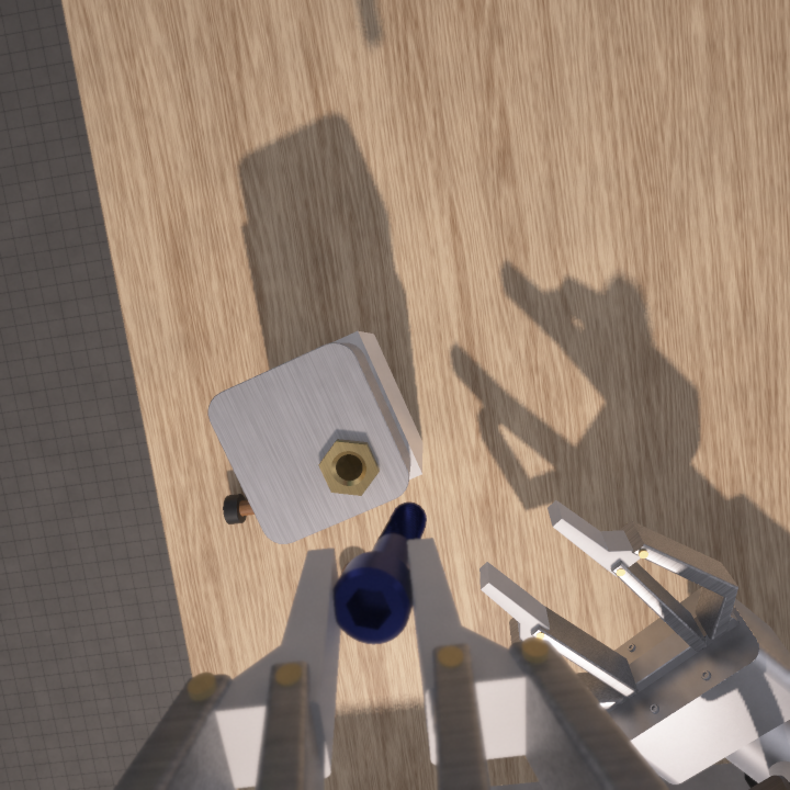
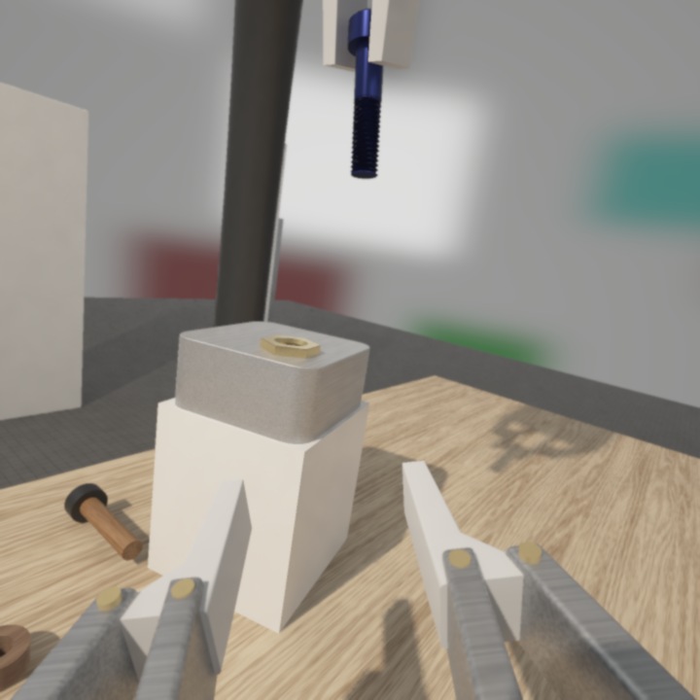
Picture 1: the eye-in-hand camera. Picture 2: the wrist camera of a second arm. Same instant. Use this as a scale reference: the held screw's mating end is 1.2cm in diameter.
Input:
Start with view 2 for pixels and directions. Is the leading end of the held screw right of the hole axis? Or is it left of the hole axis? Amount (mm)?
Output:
Right, 22.5 mm
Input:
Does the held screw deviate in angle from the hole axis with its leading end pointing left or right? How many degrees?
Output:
Right, 6°
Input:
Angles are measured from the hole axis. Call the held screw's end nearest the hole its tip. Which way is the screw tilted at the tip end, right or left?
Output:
Right
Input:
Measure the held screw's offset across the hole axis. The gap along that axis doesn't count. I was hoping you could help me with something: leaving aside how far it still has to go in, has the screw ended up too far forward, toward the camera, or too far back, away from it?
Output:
forward
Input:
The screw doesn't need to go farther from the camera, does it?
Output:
Yes, it does.
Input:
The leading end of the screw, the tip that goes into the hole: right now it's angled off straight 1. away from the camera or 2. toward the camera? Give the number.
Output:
2
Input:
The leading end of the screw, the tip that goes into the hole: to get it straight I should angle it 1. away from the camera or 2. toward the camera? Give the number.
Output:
1
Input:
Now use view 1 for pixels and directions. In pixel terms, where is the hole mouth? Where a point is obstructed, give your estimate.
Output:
[348, 468]
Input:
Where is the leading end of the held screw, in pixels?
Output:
[409, 518]
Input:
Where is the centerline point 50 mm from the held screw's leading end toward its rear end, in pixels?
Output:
[377, 588]
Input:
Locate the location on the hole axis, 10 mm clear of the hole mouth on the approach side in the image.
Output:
[345, 473]
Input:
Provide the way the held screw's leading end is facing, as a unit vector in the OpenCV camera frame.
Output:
[0.17, -0.12, 0.98]
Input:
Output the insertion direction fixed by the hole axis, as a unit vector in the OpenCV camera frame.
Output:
[0.04, -0.11, 0.99]
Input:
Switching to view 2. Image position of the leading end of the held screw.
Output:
[364, 176]
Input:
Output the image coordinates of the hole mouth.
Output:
[291, 341]
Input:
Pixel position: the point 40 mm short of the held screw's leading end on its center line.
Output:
[369, 73]
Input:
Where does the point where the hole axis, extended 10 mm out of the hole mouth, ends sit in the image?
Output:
[293, 322]
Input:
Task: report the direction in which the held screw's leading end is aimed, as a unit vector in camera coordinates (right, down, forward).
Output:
[-0.05, 0.99, 0.13]
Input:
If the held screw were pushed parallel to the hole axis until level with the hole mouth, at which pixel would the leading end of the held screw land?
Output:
[336, 358]
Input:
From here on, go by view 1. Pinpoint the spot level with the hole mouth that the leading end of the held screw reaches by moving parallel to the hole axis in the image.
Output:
[414, 464]
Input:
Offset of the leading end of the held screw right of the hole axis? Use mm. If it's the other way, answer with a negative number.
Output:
31.9
